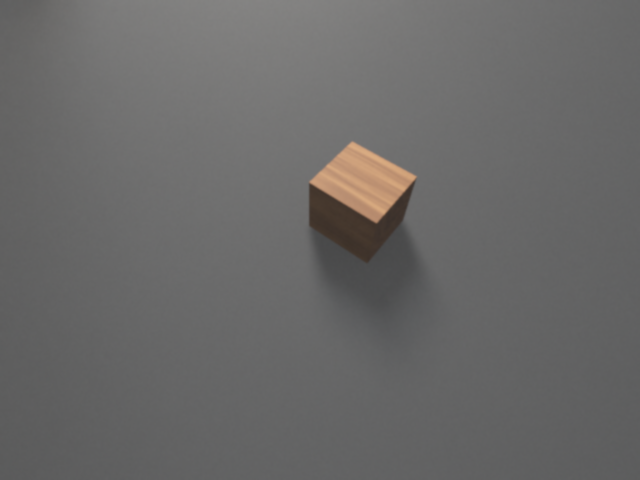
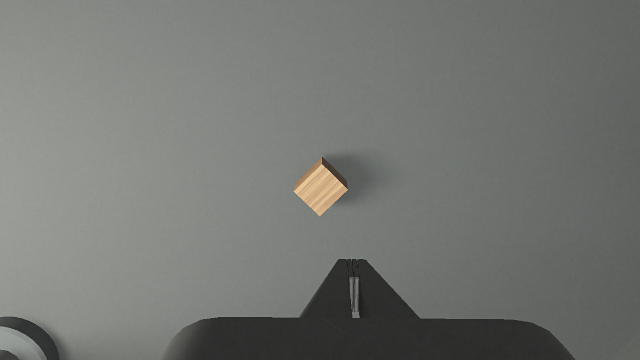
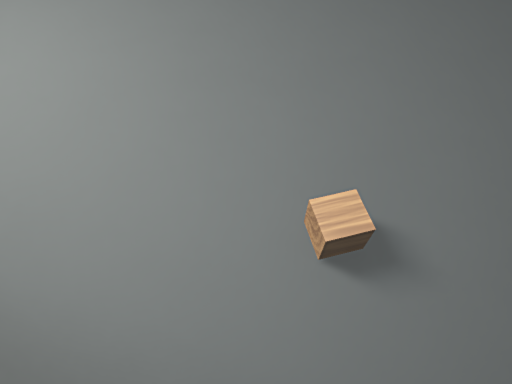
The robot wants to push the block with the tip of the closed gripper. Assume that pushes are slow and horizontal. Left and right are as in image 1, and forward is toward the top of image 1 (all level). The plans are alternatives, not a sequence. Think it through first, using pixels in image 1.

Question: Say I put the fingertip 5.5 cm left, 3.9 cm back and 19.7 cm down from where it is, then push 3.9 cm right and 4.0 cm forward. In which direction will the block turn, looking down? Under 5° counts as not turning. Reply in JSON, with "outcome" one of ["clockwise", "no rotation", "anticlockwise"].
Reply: Center of mass: (359, 202)
Path: (275, 297) to (373, 212)
Looking along the push, its line passes 1.1 cm right of the center of mass.
Pushing on the right turns it counterclockwise.
Answer: {"outcome": "anticlockwise"}

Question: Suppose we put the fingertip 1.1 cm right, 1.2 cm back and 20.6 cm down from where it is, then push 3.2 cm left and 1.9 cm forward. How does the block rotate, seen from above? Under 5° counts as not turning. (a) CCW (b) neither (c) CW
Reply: Center of mass: (359, 202)
Path: (434, 252) to (357, 215)
Looking along the push, its line passes 0.6 cm left of the center of mass.
Pushing on the left turns it clockwise.
Answer: c

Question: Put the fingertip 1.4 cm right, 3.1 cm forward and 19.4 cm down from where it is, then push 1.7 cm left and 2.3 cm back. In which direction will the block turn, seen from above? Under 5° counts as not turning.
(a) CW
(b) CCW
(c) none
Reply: Center of mass: (359, 202)
Path: (434, 158) to (401, 196)
Looking along the push, its line passes 1.6 cm left of the center of mass.
Pushing on the left turns it clockwise.
Answer: a

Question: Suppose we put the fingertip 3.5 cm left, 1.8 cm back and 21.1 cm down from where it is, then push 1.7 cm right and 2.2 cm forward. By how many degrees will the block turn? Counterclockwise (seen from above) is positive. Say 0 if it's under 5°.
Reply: Center of mass: (359, 202)
Path: (327, 269) to (363, 227)
Looking along the push, its line passes 0.8 cm right of the center of mass.
Pushing on the right turns it counterclockwise.
Answer: 26
